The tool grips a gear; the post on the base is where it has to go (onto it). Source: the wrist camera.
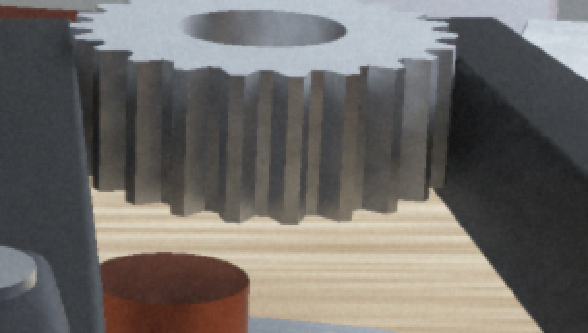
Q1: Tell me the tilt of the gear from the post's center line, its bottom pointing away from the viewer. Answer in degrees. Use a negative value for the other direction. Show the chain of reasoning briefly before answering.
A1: Bottom at (257, 159)
10 mm back along its center line: (262, 15)
If it were straight, that would be at (261, 13)
The difference has a component of 1.3 px toward the viewer
At about 2.49 px/mm, that's 1.3 / 2.49 = 0.5 mm
Its tail end leans asin(0.5 / 10) = 3° that way, so its bottom points away from the viewer
Answer: 3
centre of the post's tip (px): (168, 277)
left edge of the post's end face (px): (89, 274)
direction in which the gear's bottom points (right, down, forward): [-0.01, 0.97, 0.25]
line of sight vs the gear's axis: 72 deg
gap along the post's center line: 8.3 mm
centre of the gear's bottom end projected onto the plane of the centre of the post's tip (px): (253, 276)
